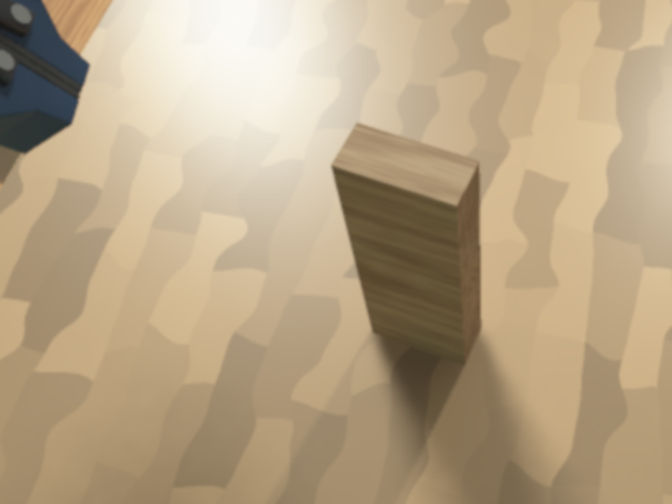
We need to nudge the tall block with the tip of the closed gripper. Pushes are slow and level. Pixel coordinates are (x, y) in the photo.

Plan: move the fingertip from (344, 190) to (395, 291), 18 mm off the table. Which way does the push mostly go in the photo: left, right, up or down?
down

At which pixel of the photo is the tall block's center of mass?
(417, 259)

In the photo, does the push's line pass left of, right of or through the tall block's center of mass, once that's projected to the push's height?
Left of it

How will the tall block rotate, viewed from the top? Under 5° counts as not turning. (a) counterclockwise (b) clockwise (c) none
a
